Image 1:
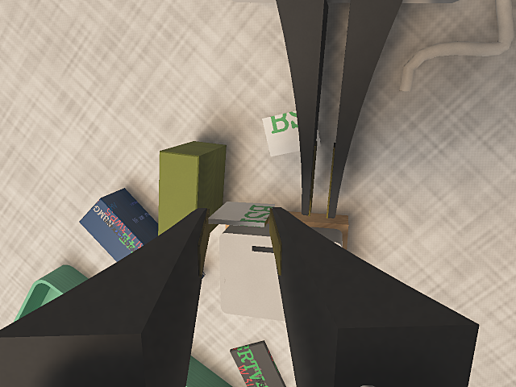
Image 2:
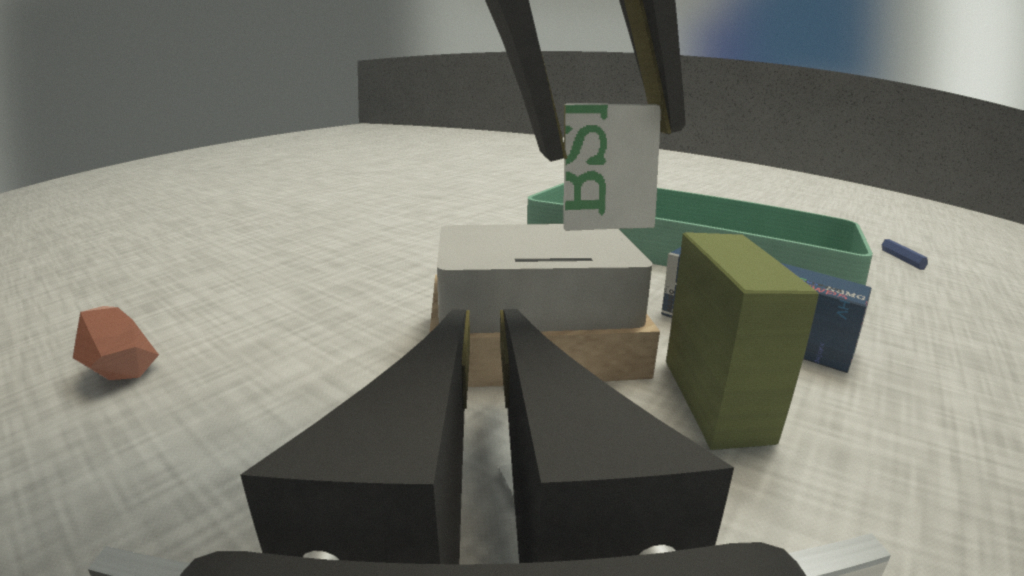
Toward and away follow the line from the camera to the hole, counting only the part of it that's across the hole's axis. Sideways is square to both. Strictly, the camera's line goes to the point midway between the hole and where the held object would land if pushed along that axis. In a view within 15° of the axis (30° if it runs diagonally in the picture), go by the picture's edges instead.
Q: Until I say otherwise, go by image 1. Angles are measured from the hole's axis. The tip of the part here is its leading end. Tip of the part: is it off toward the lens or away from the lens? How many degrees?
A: Away from the lens, 3°

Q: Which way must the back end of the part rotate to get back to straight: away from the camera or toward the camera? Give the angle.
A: Away from the camera, 3°

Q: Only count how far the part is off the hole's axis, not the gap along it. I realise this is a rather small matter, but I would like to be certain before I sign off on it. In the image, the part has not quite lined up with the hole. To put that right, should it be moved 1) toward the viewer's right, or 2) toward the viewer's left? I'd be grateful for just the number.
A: 1

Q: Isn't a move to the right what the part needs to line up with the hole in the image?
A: Yes

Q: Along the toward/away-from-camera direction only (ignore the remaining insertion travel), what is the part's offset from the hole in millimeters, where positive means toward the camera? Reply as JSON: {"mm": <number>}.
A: {"mm": 23}
